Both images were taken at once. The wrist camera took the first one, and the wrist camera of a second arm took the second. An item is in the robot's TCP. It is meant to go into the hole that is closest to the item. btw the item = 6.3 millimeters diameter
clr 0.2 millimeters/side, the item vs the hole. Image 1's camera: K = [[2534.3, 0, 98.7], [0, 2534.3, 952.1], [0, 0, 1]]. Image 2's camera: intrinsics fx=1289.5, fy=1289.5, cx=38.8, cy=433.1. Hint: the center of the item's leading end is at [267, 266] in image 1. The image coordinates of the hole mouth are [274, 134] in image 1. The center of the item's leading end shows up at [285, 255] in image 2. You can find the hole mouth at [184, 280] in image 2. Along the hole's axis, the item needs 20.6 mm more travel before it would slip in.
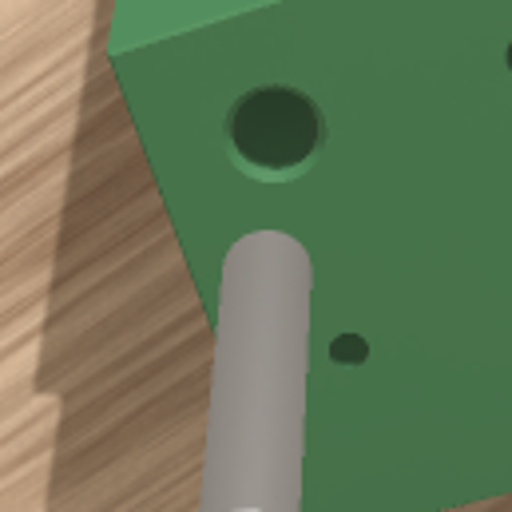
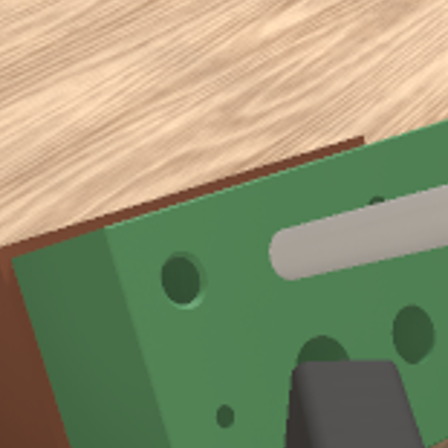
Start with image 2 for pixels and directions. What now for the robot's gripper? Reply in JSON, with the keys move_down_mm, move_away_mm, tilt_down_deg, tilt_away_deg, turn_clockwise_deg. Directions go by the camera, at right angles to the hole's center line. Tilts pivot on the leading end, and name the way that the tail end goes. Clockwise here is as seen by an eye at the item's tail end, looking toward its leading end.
{"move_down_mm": 0.0, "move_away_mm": -0.2, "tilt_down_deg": 0, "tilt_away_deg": 0, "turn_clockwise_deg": 0}
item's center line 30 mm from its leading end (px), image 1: [250, 502]
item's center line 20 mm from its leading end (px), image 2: [406, 225]
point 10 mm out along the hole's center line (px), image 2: [230, 268]
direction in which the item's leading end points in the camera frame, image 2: [-0.51, 0.05, 0.86]
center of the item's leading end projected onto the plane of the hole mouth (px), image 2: [185, 280]
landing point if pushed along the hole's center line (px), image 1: [276, 134]
